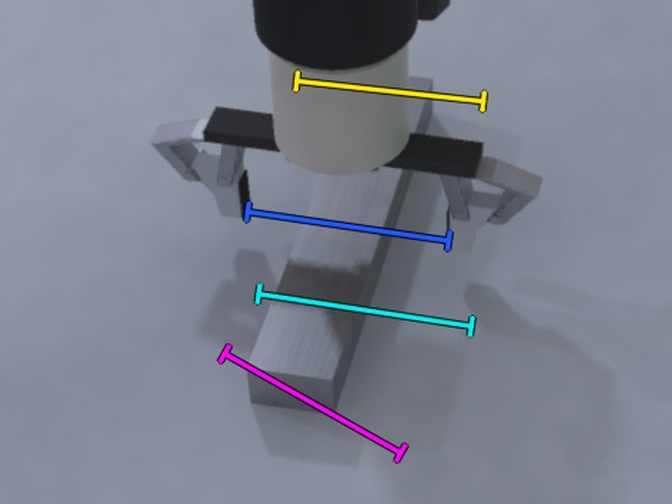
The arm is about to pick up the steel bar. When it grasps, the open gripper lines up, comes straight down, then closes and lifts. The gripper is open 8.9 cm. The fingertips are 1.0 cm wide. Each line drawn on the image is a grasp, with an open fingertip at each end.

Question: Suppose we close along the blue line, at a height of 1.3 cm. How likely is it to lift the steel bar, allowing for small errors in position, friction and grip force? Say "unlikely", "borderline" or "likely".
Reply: likely
